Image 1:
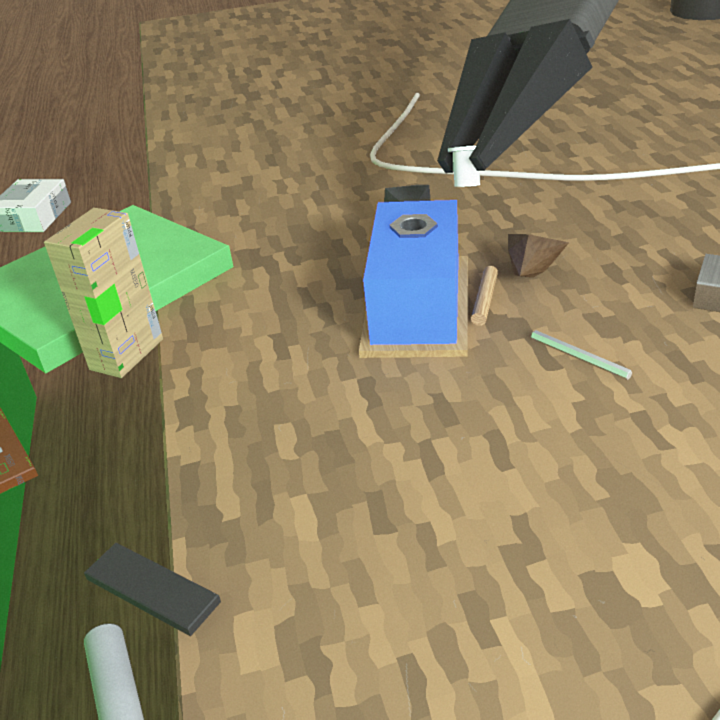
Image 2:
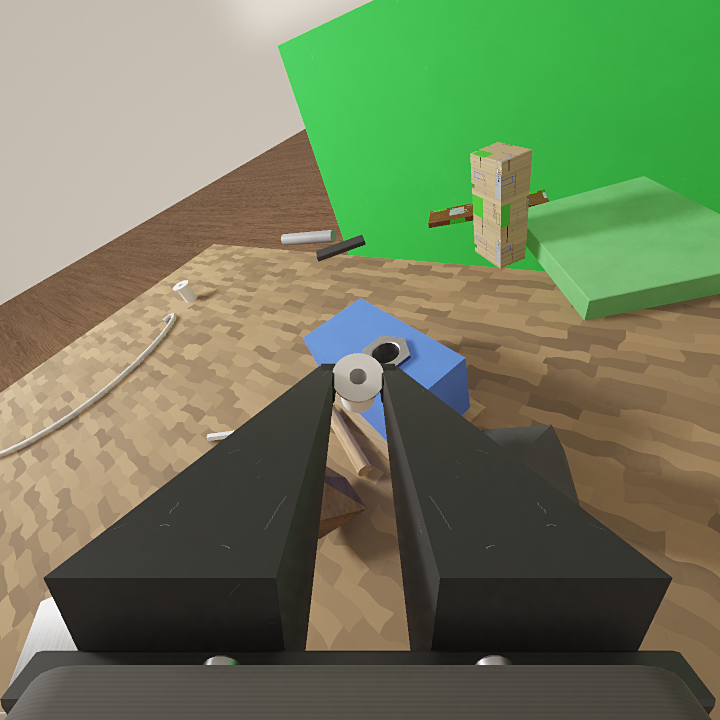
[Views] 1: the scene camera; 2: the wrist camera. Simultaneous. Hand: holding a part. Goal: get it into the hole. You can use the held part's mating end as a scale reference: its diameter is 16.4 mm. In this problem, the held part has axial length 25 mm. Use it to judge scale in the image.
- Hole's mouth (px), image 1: (413, 223)
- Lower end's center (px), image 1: (467, 185)
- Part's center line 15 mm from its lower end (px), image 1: (465, 162)
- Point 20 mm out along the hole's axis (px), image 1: (411, 195)
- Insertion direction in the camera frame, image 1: [0.08, 0.80, 0.60]
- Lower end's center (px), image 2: (358, 396)
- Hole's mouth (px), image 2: (385, 352)
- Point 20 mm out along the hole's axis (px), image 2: (377, 327)
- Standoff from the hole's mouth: 13.4 mm
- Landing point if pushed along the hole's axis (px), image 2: (365, 412)
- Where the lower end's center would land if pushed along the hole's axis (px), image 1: (467, 204)

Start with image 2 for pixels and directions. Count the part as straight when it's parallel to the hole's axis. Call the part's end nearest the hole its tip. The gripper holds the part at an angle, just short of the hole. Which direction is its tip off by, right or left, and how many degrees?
Left, 11.0 degrees

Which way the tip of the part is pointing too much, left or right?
It points too much to the left.

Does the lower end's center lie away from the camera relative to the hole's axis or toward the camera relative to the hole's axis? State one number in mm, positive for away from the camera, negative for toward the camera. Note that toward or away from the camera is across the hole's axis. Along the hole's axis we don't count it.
-36.5

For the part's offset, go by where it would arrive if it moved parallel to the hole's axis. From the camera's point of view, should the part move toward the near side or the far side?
Toward the far side.

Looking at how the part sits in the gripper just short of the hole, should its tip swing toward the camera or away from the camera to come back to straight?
Its tip should swing 21.5° toward the camera.

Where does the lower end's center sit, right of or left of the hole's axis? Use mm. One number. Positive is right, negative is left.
-22.3

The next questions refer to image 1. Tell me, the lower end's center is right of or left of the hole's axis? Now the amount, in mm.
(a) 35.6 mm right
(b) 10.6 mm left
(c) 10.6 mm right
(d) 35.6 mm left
a

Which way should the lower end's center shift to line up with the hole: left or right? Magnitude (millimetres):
Left, 35.6 mm
